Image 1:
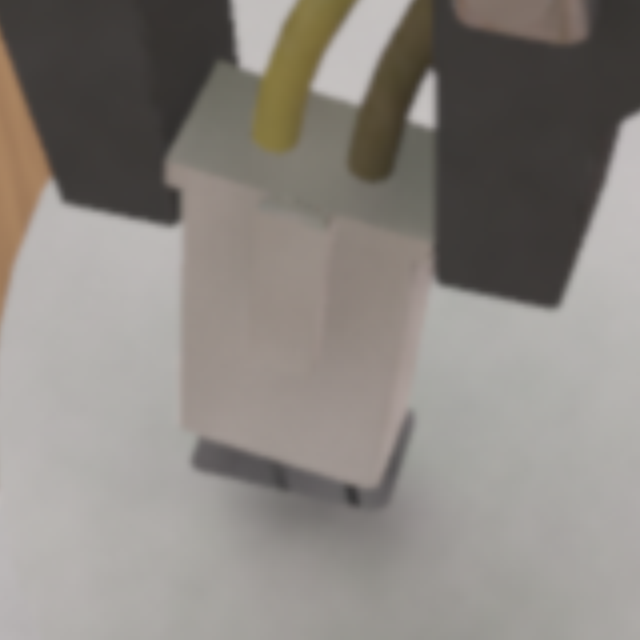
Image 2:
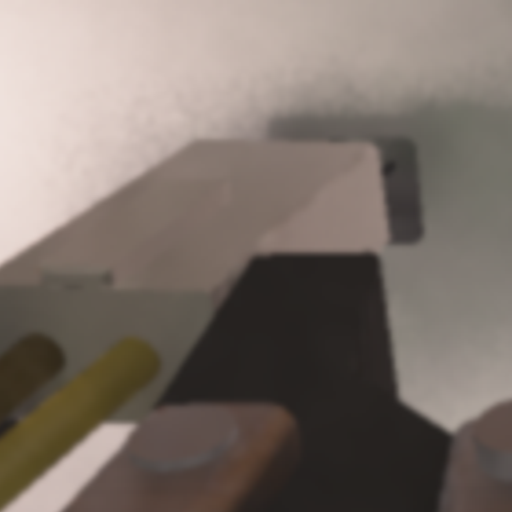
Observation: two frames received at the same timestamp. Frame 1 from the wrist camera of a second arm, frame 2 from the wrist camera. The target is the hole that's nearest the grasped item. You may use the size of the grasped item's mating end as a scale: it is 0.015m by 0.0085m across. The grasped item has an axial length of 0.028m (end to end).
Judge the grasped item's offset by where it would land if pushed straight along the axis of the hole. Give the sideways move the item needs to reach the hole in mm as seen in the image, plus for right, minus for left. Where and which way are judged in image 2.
+0.6 mm
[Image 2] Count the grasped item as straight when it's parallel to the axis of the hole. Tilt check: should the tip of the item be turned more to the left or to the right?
left
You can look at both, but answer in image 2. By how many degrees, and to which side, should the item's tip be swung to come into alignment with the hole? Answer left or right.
8.6 degrees, left
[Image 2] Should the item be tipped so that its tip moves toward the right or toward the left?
Its tip should move toward the left.
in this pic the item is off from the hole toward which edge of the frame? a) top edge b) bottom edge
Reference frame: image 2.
a
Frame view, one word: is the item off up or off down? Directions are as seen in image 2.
up
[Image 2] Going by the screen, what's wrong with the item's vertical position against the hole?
It's high
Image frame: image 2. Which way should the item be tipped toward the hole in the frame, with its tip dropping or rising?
dropping
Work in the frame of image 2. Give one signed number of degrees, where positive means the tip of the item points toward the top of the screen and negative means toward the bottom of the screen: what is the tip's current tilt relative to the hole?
7.9
